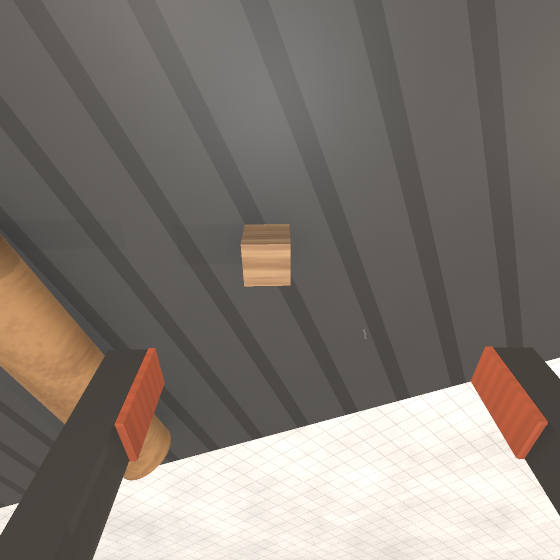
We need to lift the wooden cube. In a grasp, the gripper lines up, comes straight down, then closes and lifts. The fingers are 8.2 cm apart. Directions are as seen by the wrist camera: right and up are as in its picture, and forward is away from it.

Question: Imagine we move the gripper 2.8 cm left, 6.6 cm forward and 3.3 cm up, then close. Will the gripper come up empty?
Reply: No.

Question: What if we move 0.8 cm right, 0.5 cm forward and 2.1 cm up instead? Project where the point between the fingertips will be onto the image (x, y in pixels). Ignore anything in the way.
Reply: [344, 284]

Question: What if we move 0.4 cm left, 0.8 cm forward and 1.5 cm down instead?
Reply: [302, 410]

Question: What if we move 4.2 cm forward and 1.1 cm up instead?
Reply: [306, 309]

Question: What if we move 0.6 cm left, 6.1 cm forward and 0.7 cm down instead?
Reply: [289, 346]

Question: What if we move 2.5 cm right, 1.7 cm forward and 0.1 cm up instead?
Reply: [393, 347]

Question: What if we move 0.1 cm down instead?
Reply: [318, 369]

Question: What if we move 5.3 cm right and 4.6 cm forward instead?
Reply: [440, 336]
